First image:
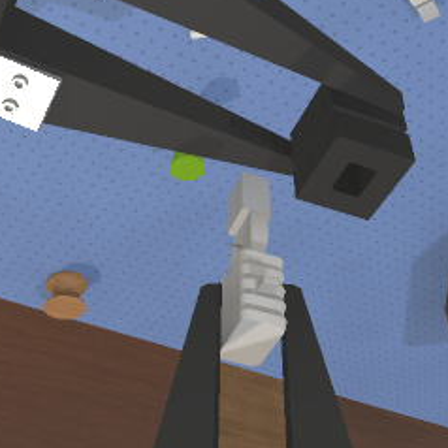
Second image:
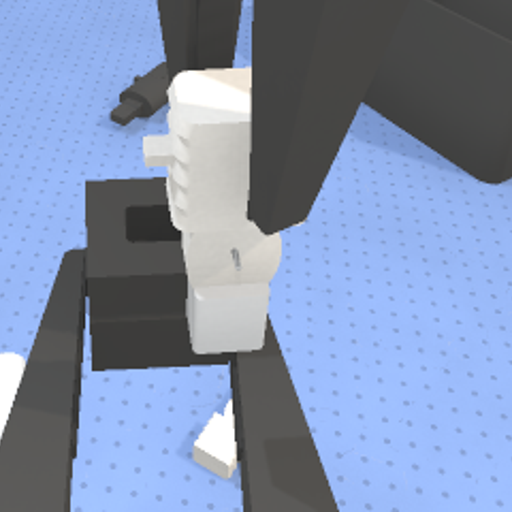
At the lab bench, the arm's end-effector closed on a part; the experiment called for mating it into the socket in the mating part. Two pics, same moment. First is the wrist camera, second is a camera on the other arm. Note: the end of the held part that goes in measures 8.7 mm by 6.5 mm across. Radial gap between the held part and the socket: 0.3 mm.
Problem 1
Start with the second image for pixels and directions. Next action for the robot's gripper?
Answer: Move the part 10 mm left and 22 mm to the far side. Then slide it straight in.

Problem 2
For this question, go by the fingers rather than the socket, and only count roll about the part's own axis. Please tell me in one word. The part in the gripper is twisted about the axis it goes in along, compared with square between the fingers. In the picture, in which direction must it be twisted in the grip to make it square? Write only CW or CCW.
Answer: CCW

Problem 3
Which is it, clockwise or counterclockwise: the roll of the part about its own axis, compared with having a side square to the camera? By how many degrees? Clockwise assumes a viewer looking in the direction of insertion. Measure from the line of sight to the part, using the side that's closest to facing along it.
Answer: 14° counterclockwise
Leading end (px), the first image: [248, 188]
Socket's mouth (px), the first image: [354, 180]
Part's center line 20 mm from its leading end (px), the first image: [249, 261]
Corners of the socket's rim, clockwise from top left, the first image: [349, 161], [378, 170], [358, 197], [330, 189]
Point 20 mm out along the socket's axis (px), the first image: [365, 250]
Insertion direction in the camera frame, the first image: [0.04, -0.62, 0.79]
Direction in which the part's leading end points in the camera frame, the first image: [0.04, -0.62, 0.79]
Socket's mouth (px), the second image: [156, 222]
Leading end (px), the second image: [223, 330]
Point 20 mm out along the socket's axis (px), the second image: [157, 122]
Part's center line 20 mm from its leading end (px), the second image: [233, 219]
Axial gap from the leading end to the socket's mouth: 5 mm
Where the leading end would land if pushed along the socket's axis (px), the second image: [221, 356]
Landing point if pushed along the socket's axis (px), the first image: [248, 170]
